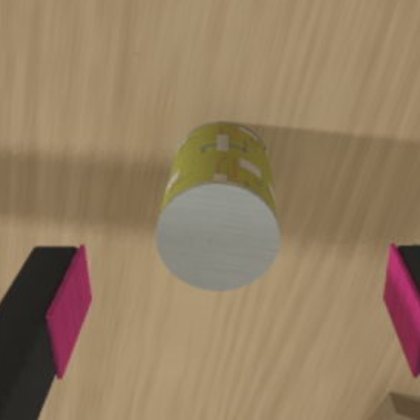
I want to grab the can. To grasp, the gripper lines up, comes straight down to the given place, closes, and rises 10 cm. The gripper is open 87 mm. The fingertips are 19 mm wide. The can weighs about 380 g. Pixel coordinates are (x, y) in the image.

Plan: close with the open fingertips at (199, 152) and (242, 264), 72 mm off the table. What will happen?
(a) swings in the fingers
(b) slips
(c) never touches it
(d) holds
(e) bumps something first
d
